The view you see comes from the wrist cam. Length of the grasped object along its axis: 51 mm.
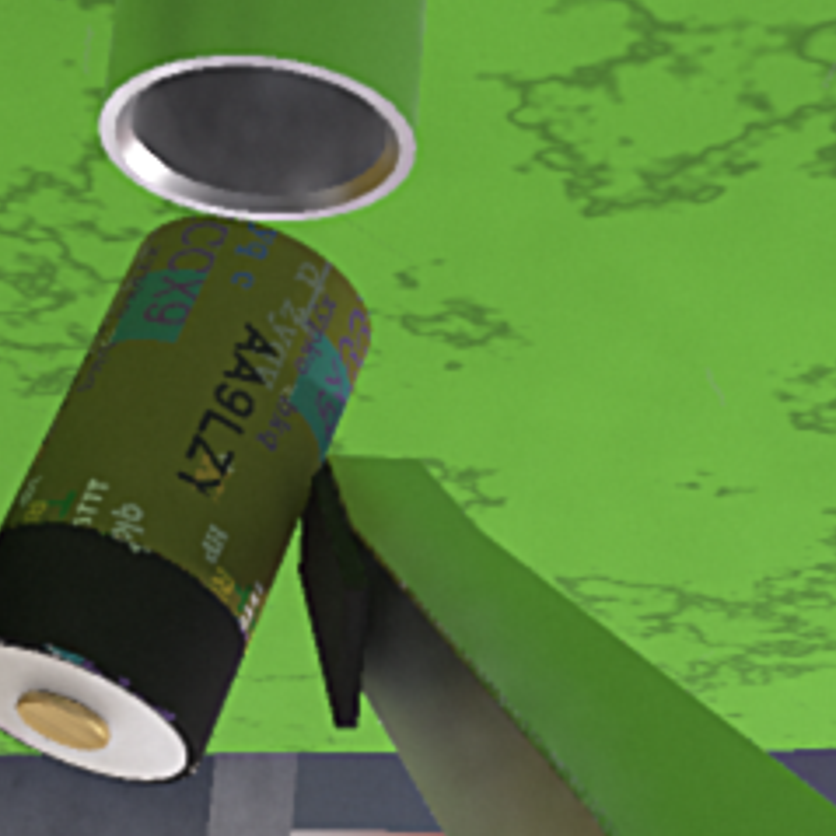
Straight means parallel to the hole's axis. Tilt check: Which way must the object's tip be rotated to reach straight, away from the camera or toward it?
The tip must be rotated 11° toward the camera.
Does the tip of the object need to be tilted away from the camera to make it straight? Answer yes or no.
no
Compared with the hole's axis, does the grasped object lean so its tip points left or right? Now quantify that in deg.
15° right
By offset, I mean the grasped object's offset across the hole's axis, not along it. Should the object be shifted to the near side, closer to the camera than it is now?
No
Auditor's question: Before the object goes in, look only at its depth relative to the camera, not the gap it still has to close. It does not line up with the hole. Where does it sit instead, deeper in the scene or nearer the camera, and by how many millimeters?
Nearer the camera, 1.2 mm
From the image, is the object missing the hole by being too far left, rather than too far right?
No
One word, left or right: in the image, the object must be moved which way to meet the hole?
left
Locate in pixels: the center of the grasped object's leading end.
(253, 300)
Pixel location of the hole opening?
(256, 145)
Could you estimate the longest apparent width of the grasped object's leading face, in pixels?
250
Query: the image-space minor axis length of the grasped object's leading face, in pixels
145
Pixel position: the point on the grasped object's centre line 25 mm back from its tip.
(165, 494)
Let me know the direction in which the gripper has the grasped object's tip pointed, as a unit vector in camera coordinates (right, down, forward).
[0.36, -0.82, 0.45]
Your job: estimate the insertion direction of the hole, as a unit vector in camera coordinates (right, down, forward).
[0.10, -0.95, 0.29]
